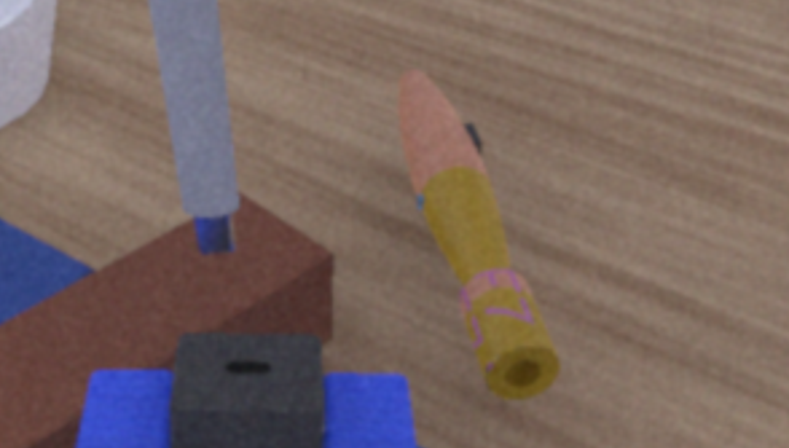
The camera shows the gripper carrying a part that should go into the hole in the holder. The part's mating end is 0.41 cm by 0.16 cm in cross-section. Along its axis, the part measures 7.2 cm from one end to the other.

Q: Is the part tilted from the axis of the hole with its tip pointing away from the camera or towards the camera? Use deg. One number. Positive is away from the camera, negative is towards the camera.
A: +4

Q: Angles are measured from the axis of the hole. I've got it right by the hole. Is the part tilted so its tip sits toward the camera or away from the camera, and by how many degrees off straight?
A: Tip away from the camera, 4°

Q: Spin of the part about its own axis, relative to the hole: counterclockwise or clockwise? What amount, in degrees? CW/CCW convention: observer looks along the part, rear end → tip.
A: Clockwise, 3°

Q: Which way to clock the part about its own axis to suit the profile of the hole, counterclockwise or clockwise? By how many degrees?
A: Counterclockwise, 3°

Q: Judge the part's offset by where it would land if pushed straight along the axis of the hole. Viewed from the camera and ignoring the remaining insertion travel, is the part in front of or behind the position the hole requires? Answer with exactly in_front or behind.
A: behind

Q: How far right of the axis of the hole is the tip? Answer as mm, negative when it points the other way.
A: -3.3

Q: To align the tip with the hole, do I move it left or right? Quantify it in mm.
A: Right, 3.3 mm
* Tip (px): (217, 249)
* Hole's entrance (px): (248, 367)
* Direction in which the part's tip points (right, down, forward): [0.09, 0.90, 0.43]
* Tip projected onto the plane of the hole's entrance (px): (217, 311)
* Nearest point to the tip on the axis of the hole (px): (249, 302)
